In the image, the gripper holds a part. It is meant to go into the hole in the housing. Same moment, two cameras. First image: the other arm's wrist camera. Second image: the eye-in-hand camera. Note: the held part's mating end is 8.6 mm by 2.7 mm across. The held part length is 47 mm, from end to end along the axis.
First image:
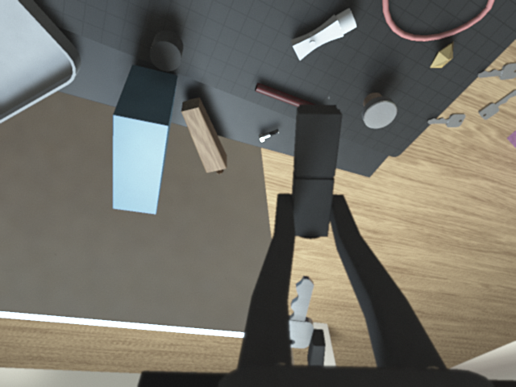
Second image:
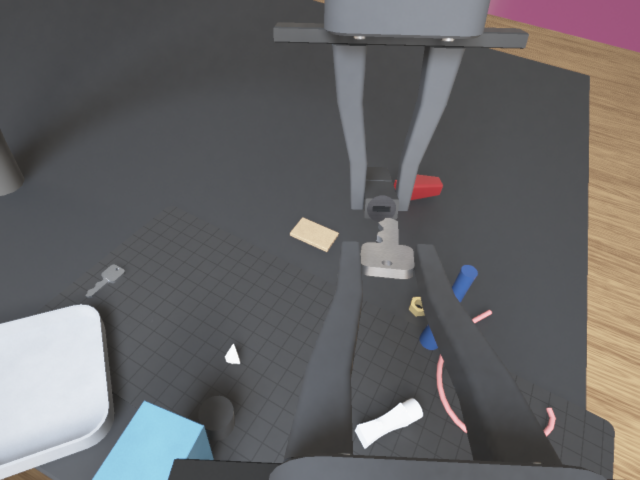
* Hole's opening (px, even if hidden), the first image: [308, 230]
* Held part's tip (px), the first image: [306, 277]
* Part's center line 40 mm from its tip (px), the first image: [292, 335]
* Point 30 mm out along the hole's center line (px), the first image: [304, 280]
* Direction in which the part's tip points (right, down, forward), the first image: [0.13, -0.89, -0.44]
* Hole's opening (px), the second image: [381, 209]
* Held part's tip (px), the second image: [388, 220]
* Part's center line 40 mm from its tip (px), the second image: [386, 263]
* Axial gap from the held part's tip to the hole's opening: 24.4 mm
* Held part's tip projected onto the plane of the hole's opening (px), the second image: [382, 201]
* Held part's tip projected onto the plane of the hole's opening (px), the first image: [310, 235]
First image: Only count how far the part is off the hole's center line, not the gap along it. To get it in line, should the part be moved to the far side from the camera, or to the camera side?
To the far side from the camera, 4.1 mm.
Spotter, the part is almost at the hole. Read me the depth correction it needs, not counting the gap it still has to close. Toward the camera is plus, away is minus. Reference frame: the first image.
-4.1 mm
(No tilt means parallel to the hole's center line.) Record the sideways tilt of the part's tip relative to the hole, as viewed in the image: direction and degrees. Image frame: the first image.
Right, 6.9°
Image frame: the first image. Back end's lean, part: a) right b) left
b
